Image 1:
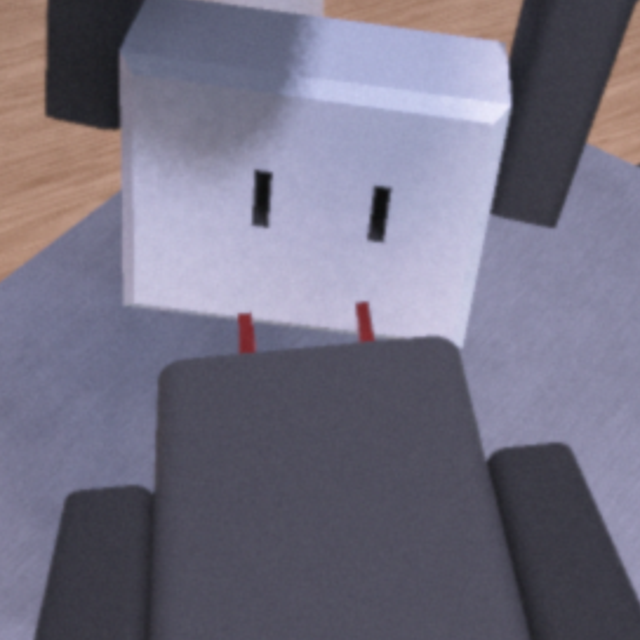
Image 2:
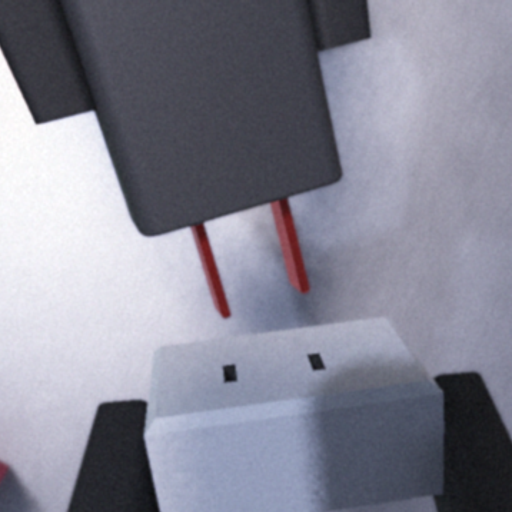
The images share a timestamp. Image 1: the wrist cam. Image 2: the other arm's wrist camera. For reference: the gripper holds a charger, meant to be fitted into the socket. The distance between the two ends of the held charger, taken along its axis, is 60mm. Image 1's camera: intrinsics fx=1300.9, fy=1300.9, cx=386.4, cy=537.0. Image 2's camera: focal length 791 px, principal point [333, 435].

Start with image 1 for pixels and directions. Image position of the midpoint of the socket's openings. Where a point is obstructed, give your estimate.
[320, 206]

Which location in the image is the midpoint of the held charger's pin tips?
[305, 329]

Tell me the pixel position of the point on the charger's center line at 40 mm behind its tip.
[332, 590]

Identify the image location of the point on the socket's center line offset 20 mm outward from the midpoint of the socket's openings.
[305, 309]

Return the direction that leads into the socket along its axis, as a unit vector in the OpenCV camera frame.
[0.03, -0.68, 0.73]

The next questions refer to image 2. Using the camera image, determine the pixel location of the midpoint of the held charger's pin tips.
[262, 301]

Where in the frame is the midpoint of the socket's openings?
[273, 367]

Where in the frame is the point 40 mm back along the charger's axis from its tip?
[184, 15]

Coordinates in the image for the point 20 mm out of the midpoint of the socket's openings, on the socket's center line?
[256, 230]

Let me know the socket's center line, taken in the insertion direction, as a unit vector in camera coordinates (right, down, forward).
[0.08, 0.88, 0.46]

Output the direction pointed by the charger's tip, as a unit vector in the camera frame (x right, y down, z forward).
[0.21, 0.85, 0.47]

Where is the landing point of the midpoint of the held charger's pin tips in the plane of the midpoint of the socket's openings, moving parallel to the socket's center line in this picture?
[267, 340]

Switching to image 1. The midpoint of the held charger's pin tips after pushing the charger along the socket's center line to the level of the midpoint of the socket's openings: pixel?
[310, 297]

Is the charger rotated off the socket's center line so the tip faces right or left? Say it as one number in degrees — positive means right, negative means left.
-8

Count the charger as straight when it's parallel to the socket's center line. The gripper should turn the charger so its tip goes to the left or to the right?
So the tip goes to the right.

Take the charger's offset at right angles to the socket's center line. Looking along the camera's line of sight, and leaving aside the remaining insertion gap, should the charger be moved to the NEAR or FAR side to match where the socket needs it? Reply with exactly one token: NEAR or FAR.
NEAR

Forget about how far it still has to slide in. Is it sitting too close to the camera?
No

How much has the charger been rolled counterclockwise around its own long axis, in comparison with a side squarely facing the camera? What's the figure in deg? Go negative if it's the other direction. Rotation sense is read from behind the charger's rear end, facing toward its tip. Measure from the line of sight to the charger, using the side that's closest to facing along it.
0

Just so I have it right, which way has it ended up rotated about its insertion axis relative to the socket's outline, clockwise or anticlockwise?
Anticlockwise

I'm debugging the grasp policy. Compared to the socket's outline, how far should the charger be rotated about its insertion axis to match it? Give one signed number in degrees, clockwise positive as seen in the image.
10°

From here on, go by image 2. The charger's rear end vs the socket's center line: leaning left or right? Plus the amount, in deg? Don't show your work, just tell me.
left, 8°

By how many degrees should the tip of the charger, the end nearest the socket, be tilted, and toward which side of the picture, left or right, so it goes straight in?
8° to the left
